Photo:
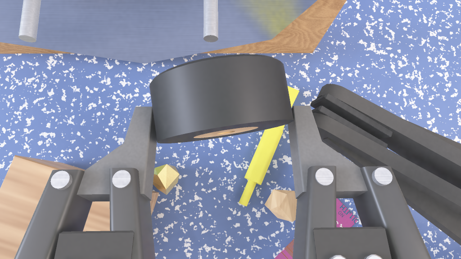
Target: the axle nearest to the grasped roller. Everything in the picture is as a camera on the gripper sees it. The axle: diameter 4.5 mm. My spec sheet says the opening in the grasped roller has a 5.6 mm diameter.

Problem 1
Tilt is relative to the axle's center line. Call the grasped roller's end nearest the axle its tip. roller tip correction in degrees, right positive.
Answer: 8.7

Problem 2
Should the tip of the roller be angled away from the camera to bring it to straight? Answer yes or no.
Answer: yes

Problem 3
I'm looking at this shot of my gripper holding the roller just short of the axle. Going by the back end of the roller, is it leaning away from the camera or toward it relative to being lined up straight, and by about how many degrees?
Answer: Away from the camera, 5.9°

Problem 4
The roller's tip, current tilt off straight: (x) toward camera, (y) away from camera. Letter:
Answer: x

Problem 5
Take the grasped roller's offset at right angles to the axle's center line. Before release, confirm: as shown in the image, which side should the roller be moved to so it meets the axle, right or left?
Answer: Left

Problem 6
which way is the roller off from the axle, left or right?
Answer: right
